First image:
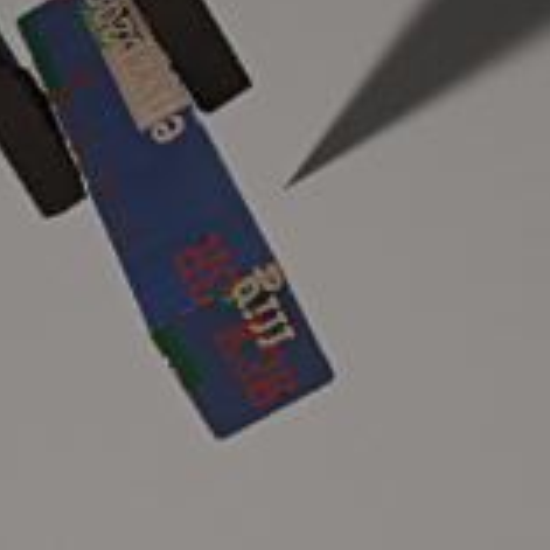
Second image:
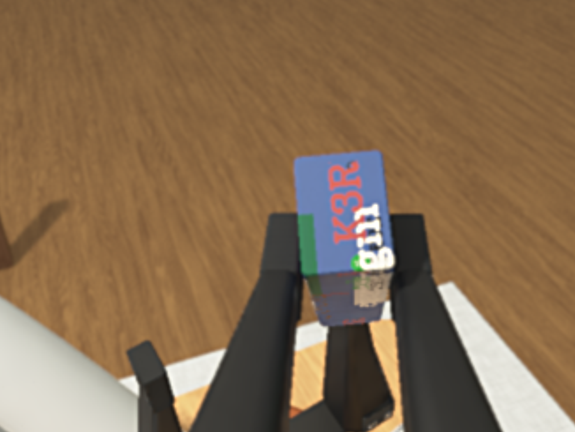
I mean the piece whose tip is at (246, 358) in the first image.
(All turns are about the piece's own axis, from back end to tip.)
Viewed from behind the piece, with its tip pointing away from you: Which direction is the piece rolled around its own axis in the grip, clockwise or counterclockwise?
Counterclockwise
